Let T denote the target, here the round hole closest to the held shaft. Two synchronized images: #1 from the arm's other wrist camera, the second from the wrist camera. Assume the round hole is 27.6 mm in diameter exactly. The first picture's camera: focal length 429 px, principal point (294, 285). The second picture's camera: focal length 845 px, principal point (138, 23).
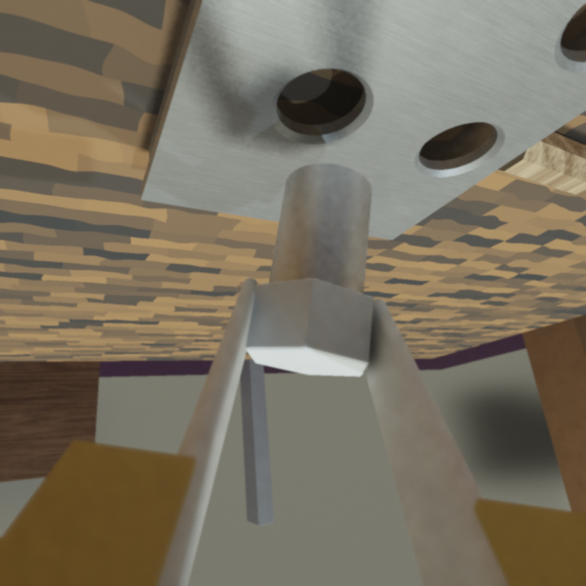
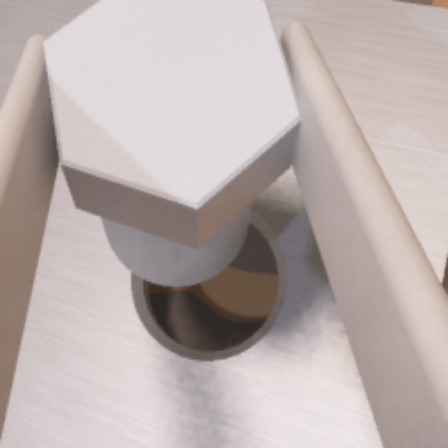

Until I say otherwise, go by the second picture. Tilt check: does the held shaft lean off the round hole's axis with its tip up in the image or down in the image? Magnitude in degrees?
1° down
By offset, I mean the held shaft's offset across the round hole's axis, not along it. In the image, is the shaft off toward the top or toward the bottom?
Top
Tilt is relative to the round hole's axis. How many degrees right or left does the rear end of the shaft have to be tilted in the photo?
13° left.
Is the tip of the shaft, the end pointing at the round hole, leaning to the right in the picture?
No
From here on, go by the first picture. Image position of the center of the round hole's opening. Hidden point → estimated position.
(321, 110)
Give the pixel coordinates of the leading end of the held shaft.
(328, 190)
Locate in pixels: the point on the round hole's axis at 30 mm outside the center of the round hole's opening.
(333, 195)
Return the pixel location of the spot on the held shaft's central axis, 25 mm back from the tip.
(318, 267)
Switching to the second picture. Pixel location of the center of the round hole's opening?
(207, 276)
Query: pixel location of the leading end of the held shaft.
(175, 212)
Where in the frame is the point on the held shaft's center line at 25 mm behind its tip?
(172, 158)
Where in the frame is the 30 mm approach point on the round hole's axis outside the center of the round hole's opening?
(169, 234)
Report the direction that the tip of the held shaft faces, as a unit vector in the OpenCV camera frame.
[0.05, 0.52, 0.85]
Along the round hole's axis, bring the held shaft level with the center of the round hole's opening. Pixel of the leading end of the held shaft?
(205, 249)
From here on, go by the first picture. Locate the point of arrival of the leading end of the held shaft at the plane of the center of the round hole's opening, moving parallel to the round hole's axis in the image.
(319, 122)
